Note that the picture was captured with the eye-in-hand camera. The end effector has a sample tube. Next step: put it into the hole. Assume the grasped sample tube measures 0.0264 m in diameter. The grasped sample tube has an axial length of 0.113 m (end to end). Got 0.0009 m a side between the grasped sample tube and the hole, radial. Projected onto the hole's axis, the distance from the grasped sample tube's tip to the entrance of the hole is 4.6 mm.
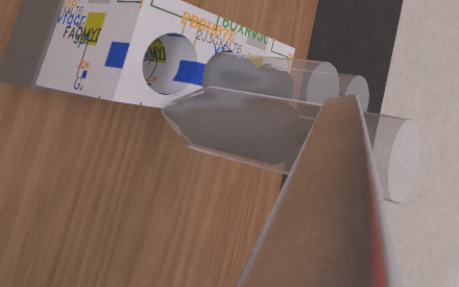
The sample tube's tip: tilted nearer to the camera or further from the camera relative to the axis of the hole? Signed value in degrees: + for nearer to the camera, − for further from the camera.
0
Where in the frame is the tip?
[168, 109]
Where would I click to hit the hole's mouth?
[171, 63]
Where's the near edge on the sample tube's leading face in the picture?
[161, 109]
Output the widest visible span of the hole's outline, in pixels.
63
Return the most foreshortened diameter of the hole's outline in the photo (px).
54
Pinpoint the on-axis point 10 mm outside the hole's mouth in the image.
[186, 65]
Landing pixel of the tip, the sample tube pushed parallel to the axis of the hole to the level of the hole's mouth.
[161, 108]
